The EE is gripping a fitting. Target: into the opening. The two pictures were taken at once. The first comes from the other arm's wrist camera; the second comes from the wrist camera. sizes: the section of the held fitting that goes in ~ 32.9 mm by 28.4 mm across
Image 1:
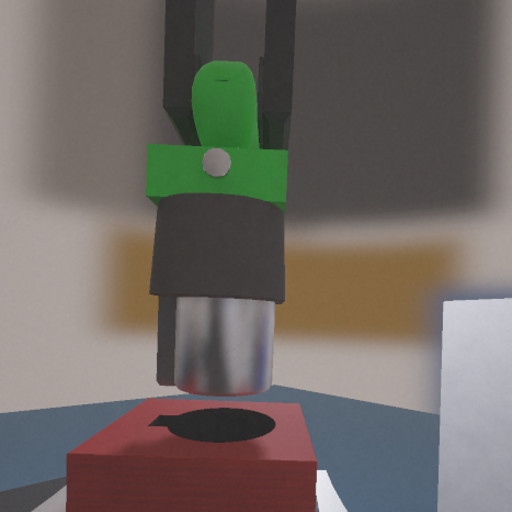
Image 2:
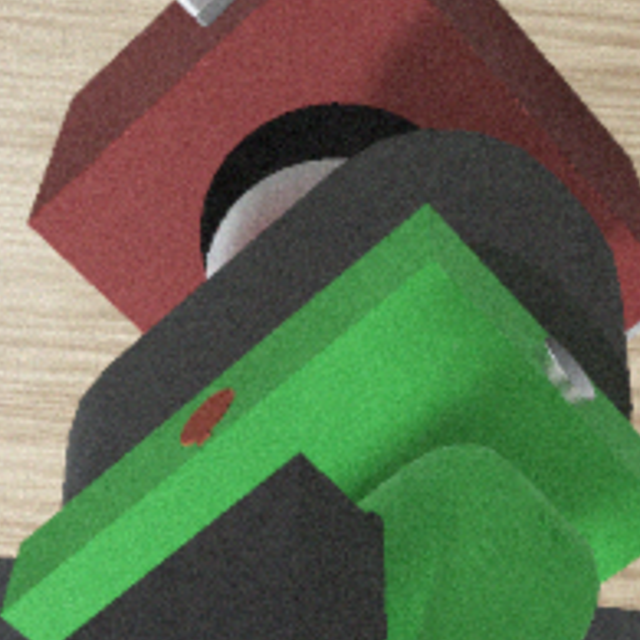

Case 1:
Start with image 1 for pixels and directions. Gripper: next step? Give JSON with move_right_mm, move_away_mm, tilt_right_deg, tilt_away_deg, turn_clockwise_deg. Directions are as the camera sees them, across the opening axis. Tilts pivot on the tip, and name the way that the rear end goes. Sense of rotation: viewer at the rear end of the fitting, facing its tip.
{"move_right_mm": 0.0, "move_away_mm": -0.2, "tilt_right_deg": 0, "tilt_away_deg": 0, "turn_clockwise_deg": 0}
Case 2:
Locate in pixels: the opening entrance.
[222, 422]
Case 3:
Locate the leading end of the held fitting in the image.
[223, 385]
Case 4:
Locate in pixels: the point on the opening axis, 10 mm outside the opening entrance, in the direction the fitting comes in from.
[223, 389]
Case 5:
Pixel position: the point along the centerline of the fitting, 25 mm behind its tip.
[226, 300]
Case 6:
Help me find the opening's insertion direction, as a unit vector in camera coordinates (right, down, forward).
[-0.04, 1.00, 0.04]
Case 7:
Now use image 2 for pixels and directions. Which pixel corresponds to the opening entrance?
[339, 239]
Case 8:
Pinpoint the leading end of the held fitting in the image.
[338, 280]
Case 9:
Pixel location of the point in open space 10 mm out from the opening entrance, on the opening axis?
[339, 275]
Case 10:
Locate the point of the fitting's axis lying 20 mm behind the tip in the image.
[337, 364]
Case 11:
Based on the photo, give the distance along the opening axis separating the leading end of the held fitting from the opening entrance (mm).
11.0
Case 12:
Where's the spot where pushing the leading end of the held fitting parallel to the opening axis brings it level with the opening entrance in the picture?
[338, 240]
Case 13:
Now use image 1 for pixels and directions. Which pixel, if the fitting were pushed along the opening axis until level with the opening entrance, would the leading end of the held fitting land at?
[222, 422]
